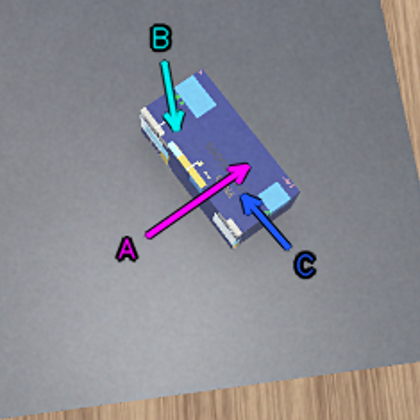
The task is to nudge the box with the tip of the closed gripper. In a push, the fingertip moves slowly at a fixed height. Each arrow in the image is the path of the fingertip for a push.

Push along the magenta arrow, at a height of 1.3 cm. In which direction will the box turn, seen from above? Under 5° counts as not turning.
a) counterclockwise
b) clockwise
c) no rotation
a
